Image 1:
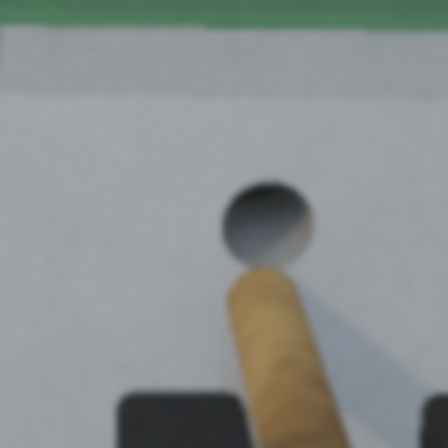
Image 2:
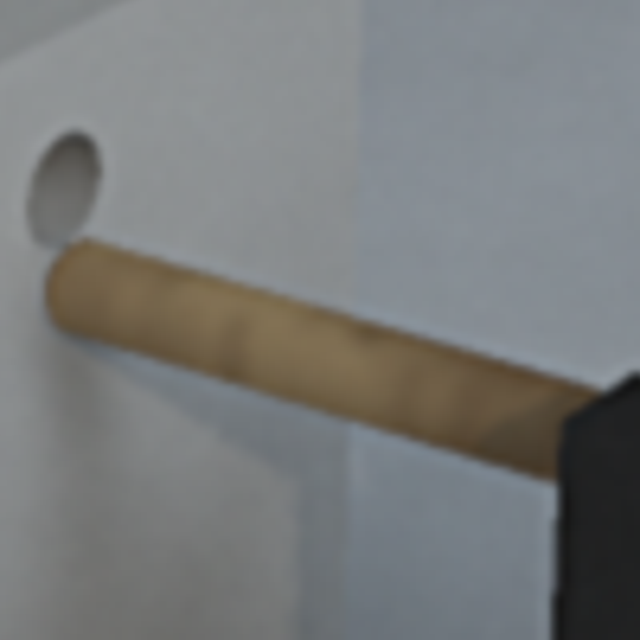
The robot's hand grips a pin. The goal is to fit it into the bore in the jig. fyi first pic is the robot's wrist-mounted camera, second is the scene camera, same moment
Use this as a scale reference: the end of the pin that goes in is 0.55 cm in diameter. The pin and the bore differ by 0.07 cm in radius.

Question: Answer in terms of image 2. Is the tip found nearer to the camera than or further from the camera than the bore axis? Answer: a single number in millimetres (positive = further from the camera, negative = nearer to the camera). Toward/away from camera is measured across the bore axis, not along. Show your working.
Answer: Image 2: tip at (65, 281), bore at (64, 190)
Image 1: tip at (262, 299), bore at (267, 226)
Let g be the gap along the axis, d the offset away from image 2's camera, and s the offset downward in image 2
s ≈ 4.9 mm
In image 2 it looks 1.5 mm out along the axis: 0.83 g + 0.55 d - 0.01 s = 1.5
In image 1 it looks -2.1 mm across the axis (right is positive): 0.65 d - 0.76 s = -2.1
Solving: g = 0.2 mm, d = 2.5 mm
=> 2.5
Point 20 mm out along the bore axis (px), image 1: (297, 317)
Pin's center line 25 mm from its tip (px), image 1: (299, 428)
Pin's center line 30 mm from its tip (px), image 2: (534, 423)
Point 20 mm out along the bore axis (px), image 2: (370, 277)
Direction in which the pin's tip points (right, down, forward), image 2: [-0.68, -0.25, 0.68]
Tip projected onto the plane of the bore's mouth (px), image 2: (63, 281)
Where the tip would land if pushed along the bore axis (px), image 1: (261, 298)

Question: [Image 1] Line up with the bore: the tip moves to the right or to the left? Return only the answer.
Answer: Right

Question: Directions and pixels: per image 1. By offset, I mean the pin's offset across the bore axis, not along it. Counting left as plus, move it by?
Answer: -2.0 mm
